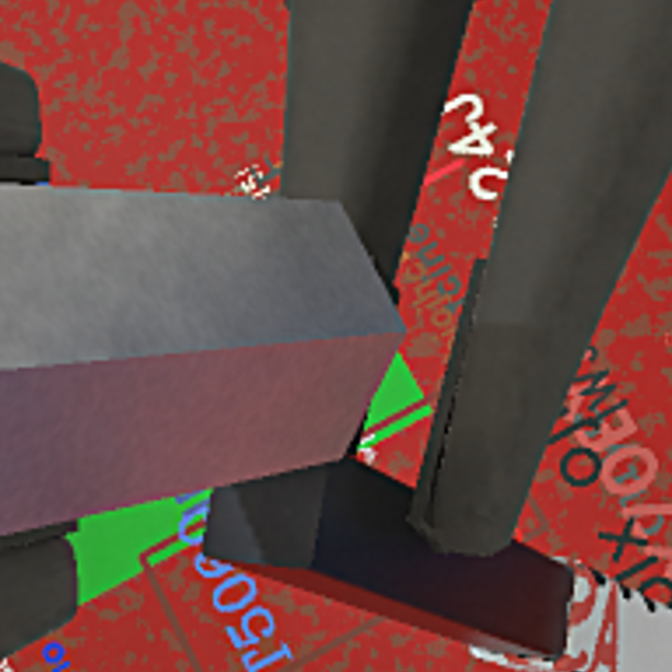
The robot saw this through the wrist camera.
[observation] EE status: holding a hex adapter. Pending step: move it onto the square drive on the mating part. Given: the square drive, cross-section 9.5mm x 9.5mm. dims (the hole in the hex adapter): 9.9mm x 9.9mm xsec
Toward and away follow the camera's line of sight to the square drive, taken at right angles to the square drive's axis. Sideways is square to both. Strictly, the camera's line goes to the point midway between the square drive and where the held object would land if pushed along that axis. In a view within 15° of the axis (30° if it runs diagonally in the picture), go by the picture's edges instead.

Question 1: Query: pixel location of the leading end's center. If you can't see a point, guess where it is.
(278, 329)

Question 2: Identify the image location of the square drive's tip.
(265, 500)

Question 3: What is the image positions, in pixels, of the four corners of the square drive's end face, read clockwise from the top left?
(221, 434), (332, 443), (310, 570), (199, 557)

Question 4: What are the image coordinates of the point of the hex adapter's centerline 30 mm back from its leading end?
(28, 349)

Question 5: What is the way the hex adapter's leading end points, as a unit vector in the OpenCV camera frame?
[0.46, -0.04, 0.88]

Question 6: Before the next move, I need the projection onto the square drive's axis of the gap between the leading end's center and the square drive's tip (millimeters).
3.3 mm

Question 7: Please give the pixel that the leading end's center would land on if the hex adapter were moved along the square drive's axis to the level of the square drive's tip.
(298, 341)

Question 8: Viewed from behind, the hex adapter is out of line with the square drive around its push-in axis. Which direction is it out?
Counterclockwise

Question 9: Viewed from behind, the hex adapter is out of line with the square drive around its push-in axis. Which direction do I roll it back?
Clockwise

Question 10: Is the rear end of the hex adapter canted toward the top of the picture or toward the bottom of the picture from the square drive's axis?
Down

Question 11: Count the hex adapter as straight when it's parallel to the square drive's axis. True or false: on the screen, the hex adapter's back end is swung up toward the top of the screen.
False

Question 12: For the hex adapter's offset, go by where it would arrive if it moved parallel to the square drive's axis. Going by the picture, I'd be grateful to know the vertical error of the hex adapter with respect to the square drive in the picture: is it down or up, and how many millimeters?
Up, 11.8 mm
